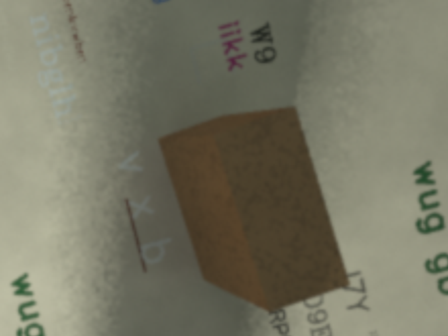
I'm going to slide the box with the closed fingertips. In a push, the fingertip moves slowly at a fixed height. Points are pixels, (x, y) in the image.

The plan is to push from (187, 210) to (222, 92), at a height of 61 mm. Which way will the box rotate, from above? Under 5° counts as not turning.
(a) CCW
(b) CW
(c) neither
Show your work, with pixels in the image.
In the image, it goes mostly up.
The center of mass is at (243, 204). Projected to the push's height, it's at (270, 208).
The push's line passes left of the center of mass.
Pushing up, left of the center of mass, turns it clockwise.
Answer: b
